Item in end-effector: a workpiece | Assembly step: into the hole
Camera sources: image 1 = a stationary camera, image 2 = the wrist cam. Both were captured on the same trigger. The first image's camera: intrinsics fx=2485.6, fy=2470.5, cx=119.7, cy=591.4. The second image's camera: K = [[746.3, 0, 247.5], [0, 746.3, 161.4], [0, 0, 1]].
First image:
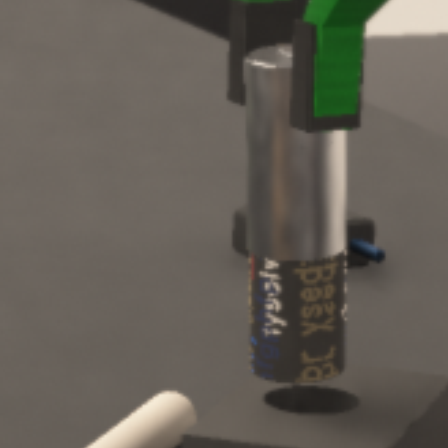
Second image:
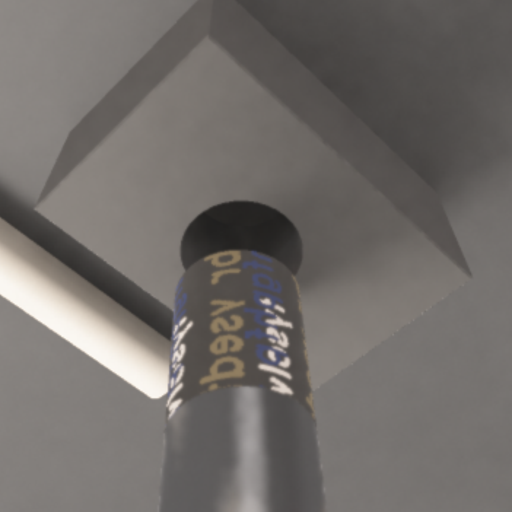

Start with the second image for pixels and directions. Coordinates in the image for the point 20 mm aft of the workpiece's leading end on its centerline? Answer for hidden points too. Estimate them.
(239, 391)
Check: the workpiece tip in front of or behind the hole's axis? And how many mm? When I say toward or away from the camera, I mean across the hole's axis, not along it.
Behind, 4 mm
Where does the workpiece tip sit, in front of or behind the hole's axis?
Behind
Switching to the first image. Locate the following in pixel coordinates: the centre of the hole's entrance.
(311, 399)
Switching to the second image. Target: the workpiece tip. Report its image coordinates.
(237, 296)
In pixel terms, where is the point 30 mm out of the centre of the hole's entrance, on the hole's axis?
(239, 378)
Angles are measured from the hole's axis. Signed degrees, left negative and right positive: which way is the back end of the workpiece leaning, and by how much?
+2°
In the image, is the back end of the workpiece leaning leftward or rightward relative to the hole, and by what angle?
Rightward, 2°
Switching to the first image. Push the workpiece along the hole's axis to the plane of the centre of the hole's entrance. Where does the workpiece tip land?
(295, 400)
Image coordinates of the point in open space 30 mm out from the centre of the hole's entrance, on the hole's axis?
(318, 268)
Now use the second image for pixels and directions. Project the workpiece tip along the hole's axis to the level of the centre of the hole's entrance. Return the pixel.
(238, 269)
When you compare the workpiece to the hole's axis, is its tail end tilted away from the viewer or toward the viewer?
Away
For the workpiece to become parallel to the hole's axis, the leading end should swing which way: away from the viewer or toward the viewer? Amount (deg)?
Away, 4 degrees
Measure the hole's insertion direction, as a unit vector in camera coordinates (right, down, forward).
[0.00, -0.48, 0.88]
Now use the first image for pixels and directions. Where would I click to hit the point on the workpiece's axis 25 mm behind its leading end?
(296, 260)
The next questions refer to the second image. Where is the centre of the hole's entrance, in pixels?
(241, 252)
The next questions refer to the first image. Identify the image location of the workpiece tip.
(297, 368)
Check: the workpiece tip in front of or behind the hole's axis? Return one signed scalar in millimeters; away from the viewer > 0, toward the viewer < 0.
-1
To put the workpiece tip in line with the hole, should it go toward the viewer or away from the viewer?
Away
